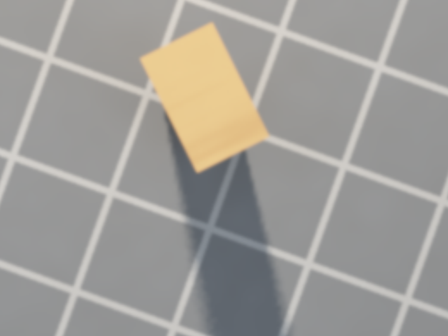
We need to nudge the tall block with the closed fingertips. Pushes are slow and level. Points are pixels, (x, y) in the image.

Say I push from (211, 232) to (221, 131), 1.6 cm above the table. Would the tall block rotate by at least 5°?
Yes
